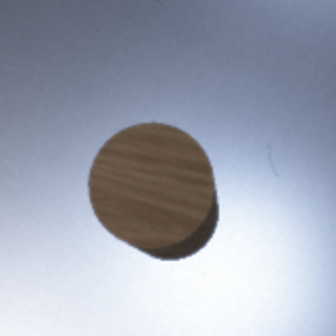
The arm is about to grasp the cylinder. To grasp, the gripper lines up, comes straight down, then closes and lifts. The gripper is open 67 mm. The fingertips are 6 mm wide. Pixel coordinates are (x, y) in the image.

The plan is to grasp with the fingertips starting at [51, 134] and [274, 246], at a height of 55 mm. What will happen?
It's held firmly, and lifts cleanly.
